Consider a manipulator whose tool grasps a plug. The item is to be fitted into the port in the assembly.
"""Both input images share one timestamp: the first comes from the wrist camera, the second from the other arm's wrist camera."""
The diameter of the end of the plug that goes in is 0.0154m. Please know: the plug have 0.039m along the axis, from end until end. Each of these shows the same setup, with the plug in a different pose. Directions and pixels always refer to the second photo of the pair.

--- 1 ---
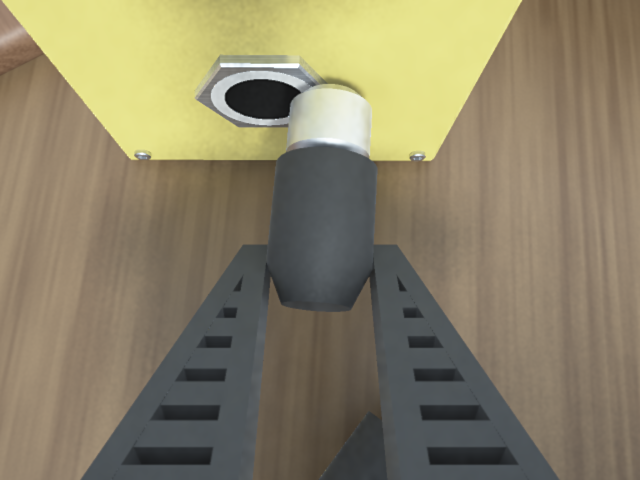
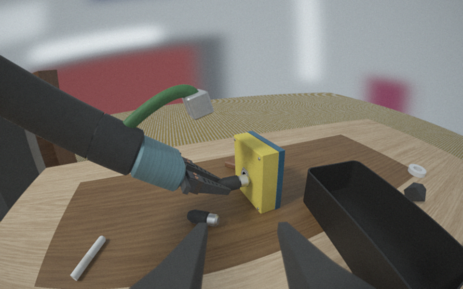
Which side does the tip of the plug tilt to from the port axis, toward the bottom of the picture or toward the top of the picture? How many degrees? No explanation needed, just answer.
Down, 2°

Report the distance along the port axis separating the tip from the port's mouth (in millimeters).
2 mm

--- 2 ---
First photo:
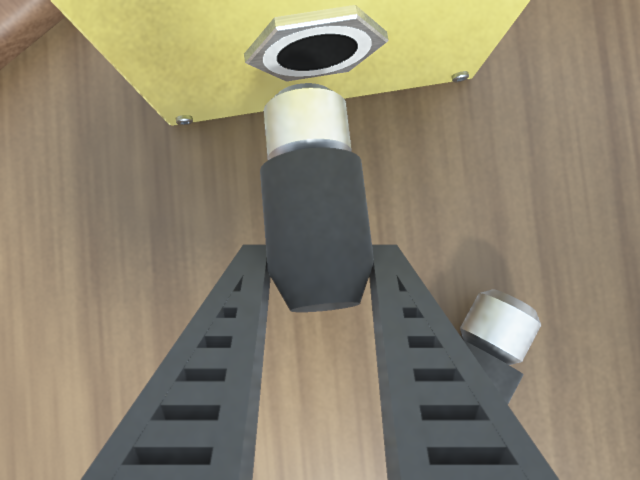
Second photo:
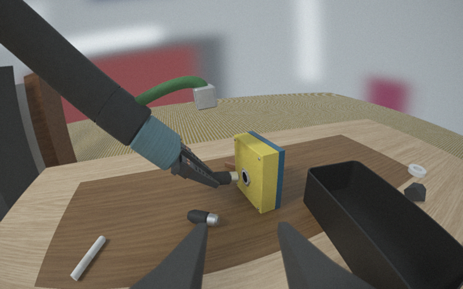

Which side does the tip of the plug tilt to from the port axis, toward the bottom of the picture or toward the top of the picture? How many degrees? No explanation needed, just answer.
Down, 9°

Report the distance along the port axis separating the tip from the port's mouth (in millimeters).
8 mm

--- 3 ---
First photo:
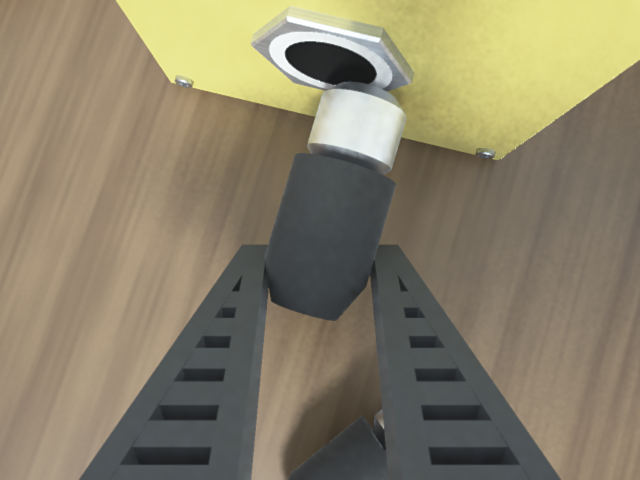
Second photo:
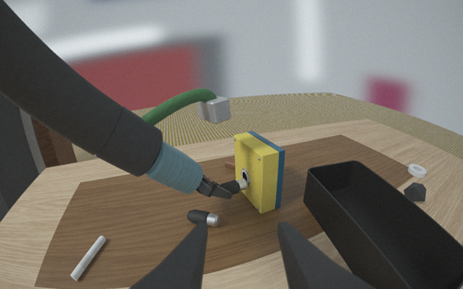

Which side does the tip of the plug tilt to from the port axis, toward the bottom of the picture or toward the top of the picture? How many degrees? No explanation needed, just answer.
Up, 2°

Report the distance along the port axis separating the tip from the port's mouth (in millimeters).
1 mm
